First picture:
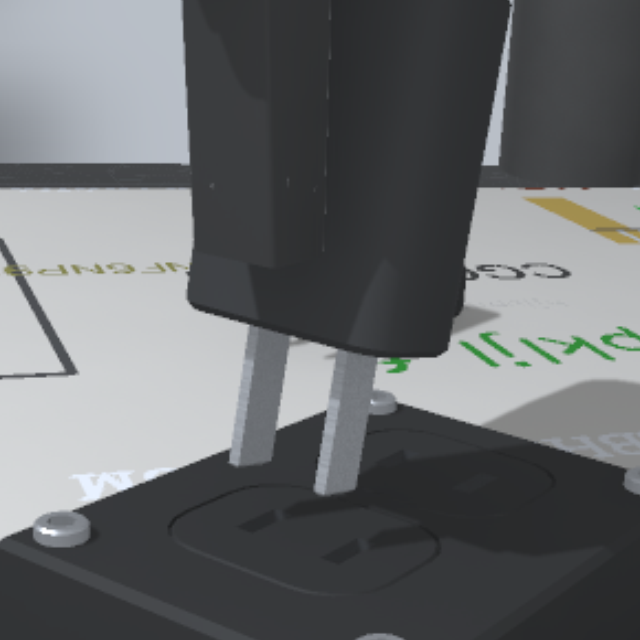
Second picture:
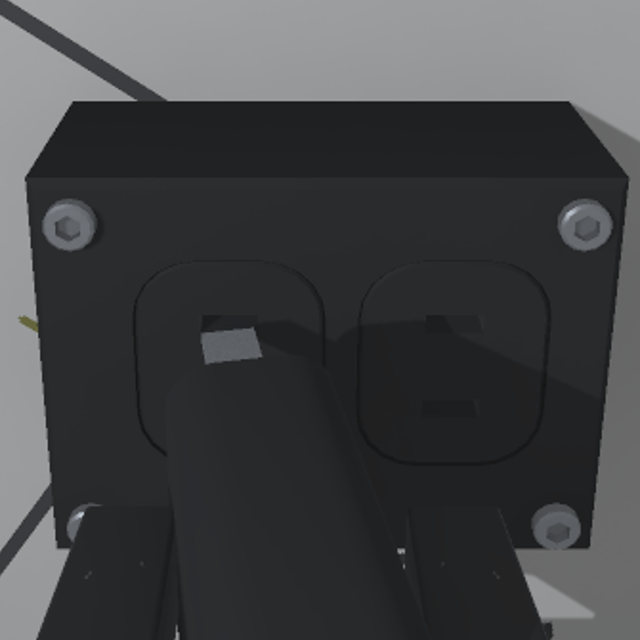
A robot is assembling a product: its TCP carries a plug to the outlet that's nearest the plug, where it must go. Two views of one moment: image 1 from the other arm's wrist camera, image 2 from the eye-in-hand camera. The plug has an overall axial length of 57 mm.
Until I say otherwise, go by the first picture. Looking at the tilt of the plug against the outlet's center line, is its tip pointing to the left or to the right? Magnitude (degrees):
Left, 6 degrees
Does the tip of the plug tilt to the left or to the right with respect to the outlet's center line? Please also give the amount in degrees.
Left, 6 degrees
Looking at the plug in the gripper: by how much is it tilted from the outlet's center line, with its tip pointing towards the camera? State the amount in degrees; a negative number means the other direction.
9
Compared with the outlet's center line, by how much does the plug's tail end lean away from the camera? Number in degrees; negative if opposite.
9
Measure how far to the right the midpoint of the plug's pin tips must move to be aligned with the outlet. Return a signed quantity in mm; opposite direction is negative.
1.9
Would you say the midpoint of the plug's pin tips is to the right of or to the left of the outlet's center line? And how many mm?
Left, 1.9 mm
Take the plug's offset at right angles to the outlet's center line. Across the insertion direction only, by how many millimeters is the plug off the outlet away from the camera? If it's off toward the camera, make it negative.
+1.8 mm
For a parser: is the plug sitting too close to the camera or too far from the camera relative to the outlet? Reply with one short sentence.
It is too far from the camera.
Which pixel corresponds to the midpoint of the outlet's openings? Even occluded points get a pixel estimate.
[305, 535]
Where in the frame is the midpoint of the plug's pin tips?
[291, 478]
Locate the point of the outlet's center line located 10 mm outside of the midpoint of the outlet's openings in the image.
[308, 457]
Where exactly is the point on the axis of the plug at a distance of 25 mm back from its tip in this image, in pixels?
[325, 267]
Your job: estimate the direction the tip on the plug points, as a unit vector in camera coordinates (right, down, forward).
[-0.18, 0.95, 0.25]
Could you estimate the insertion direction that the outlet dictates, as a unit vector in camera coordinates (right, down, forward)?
[-0.07, 0.91, 0.40]
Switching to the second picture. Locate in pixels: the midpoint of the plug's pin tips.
[228, 379]
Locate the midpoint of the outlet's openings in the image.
[230, 367]
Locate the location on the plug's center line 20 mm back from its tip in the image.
[253, 491]
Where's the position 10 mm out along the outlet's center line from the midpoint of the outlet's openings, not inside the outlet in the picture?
[225, 415]
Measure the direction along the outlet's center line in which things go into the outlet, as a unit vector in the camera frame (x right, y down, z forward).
[0.00, -0.30, 0.95]
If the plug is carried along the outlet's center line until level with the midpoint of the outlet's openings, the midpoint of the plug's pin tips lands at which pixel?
[231, 349]
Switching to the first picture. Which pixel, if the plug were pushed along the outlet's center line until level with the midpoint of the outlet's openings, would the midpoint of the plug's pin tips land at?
[289, 528]
